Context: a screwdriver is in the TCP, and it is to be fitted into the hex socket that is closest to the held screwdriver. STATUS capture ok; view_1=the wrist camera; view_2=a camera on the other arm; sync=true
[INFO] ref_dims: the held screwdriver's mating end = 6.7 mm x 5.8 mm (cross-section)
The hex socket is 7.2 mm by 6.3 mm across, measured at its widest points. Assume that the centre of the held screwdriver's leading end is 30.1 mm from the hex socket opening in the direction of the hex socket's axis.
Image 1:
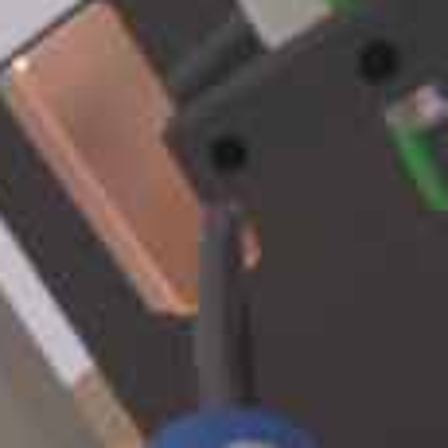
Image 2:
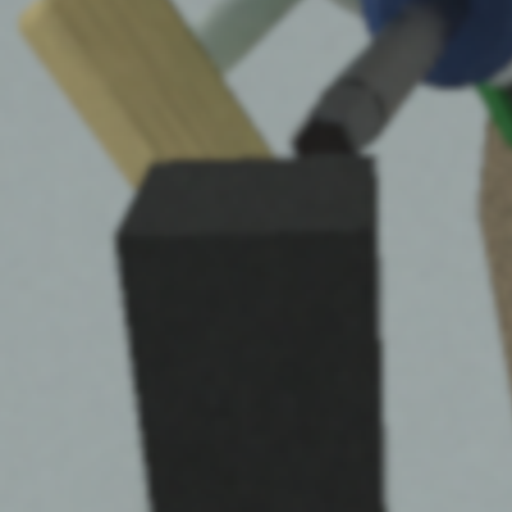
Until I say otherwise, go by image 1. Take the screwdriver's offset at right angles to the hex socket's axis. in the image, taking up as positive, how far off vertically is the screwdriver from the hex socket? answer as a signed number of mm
-2 mm

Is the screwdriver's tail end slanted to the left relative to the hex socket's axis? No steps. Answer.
No

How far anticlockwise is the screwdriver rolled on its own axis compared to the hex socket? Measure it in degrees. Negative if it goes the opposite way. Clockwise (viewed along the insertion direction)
-21

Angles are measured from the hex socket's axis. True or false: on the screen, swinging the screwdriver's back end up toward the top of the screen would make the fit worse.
False

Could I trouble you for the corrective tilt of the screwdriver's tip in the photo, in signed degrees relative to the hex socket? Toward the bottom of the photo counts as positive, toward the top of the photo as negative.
+11°

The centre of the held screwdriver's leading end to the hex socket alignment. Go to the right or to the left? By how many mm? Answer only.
Left, 1 mm

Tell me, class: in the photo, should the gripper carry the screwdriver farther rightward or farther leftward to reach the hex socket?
It should carry it farther leftward.
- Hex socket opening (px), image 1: (228, 155)
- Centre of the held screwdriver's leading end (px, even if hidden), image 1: (219, 221)
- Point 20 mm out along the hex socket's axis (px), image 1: (219, 189)
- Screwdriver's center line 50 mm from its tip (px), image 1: (228, 437)
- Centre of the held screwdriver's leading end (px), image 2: (322, 147)
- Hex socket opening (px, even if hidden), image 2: (280, 273)
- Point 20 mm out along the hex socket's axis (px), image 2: (296, 185)
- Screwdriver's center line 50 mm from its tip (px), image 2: (433, 17)
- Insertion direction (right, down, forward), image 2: [-0.03, 0.53, -0.85]
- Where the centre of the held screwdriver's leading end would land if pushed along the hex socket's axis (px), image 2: (305, 270)
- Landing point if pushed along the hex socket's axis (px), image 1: (233, 165)

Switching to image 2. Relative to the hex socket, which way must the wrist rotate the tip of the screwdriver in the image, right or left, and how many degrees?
Right, 12 degrees

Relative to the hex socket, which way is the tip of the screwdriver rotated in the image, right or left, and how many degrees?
Left, 12 degrees
